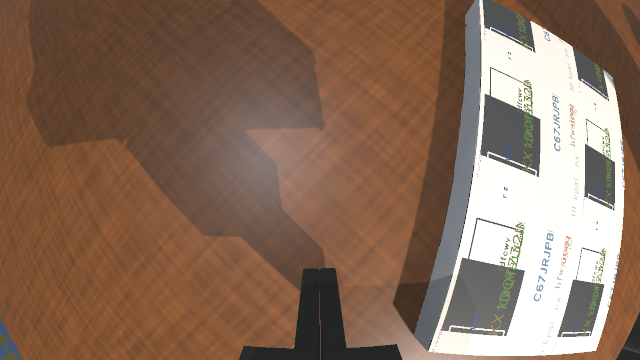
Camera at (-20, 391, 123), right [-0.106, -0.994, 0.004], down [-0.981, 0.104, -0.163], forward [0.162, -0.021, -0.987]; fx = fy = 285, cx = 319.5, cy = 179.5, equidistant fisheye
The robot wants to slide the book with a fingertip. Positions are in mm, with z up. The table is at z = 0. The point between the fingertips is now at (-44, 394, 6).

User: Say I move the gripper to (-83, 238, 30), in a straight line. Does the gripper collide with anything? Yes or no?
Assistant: Yes

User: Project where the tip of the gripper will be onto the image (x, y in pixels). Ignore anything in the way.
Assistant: (615, 293)
